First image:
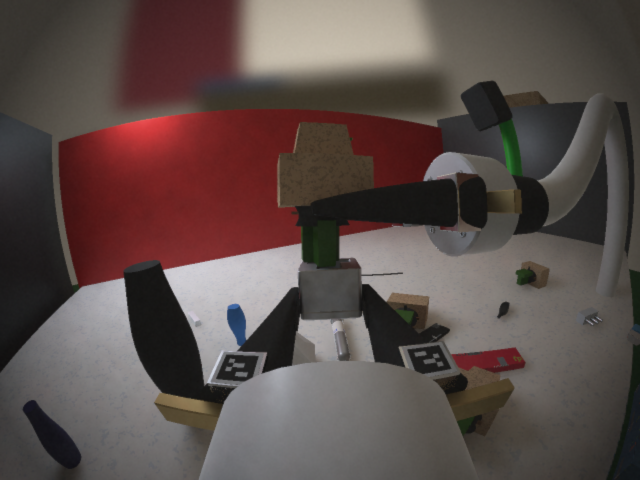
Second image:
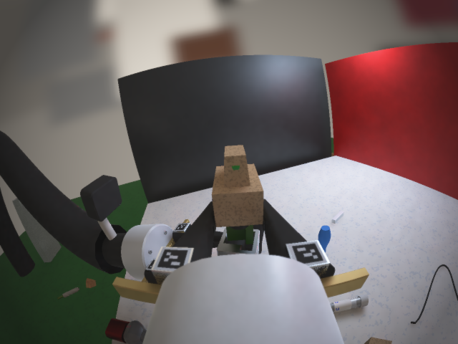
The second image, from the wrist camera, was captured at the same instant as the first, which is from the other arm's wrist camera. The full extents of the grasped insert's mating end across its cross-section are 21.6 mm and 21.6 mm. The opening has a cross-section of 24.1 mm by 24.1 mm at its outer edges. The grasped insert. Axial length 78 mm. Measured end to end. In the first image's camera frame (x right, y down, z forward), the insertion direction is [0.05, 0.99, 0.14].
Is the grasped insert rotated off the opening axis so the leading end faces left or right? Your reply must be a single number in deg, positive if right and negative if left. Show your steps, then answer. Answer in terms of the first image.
Leading end at [323, 263]
50 mm back along its center line: [322, 173]
If it were straight, that would be at [318, 173]
The difference has a component of 3.6 px right
At about 1.81 px/mm, that's 3.6 / 1.81 = 2.0 mm
Its rear end leans asin(2.0 / 50) = 2° that way, so its leading end points left
=> -2

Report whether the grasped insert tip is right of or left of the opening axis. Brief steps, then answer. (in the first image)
Leading end at [323, 263], opening at [329, 263]
Gap along the axis ≈ 0.5 mm
Pushed straight in, it lands at [323, 263]
Its miss has a component of 5.9 px left
Scale that way ≈ 1.77 px/mm
Offset = 5.9 / 1.77 = 3.3 mm
=> left

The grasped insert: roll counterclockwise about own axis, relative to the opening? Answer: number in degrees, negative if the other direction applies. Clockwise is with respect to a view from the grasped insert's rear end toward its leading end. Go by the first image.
13
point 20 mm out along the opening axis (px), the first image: [327, 228]
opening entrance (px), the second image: [239, 239]
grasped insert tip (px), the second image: [239, 236]
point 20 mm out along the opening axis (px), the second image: [238, 221]
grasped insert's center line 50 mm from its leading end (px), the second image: [236, 186]
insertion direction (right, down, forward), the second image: [0.06, 0.92, 0.39]
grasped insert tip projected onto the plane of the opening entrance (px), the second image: [239, 237]
